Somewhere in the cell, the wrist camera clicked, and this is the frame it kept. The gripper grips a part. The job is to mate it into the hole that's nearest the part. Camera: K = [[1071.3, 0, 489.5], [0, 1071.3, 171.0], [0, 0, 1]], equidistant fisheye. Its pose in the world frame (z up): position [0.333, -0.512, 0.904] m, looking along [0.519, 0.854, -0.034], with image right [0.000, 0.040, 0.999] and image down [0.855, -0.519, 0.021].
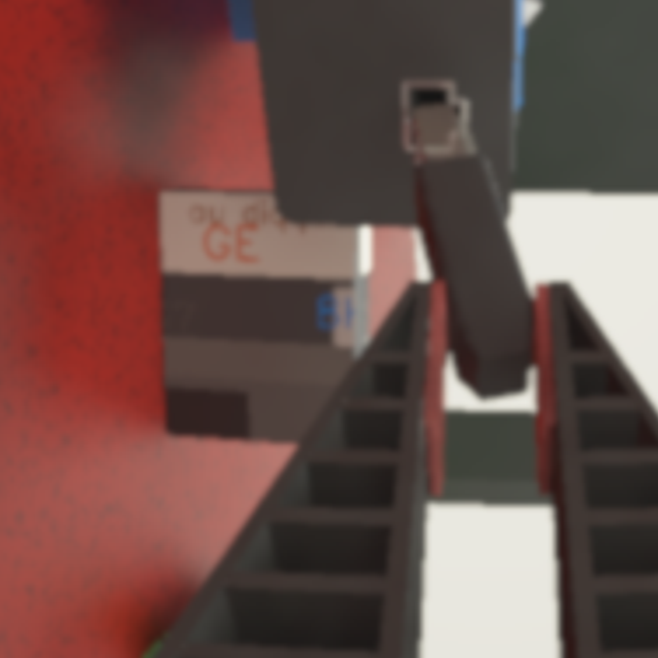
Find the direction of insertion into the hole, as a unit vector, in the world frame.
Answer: [0.00, 1.00, 0.00]
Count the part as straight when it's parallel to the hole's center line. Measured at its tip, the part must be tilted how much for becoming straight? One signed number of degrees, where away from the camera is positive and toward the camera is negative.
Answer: +9.1°
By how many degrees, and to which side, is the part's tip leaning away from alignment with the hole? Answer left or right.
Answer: 17.1 degrees, left
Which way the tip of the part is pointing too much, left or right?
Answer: It points too much to the left.
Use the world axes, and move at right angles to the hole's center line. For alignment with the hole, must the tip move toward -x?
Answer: no
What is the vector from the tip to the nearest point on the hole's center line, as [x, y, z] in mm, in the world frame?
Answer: [1.7, 0.0, -1.4]
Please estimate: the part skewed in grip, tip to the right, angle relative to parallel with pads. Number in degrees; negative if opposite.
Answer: -13.0
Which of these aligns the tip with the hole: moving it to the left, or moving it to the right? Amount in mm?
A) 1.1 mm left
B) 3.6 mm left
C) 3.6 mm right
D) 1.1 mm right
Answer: A
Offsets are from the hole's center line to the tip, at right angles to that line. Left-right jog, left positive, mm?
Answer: 1.1 mm
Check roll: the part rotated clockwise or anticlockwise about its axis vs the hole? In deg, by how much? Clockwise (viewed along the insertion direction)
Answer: clockwise, 0.2°
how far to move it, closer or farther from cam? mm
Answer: farther, 2.0 mm
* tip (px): (432, 131)
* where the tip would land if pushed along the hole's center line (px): (436, 108)
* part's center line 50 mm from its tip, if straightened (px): (400, 316)
